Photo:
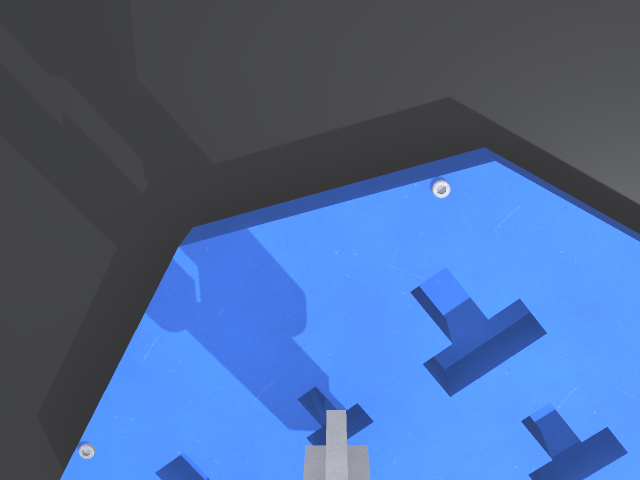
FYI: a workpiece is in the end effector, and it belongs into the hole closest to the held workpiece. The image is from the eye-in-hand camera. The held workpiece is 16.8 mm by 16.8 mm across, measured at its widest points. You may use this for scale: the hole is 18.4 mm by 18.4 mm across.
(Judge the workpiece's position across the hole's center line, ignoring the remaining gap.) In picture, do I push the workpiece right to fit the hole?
No
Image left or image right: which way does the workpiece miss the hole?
Image right
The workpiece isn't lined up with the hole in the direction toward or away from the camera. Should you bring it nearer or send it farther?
Nearer
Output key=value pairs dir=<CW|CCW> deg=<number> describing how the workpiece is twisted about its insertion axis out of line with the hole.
dir=CW deg=38
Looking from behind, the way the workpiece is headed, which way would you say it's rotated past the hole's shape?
Clockwise.
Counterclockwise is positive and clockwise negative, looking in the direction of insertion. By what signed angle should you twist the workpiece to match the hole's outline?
+38°
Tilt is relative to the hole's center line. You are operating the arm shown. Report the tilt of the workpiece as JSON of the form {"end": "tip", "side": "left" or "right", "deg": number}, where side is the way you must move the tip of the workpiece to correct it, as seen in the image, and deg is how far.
{"end": "tip", "side": "right", "deg": 2}
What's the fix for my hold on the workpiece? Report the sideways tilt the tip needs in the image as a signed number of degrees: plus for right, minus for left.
2°
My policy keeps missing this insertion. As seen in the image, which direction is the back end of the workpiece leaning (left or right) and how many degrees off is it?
Right, 2 degrees
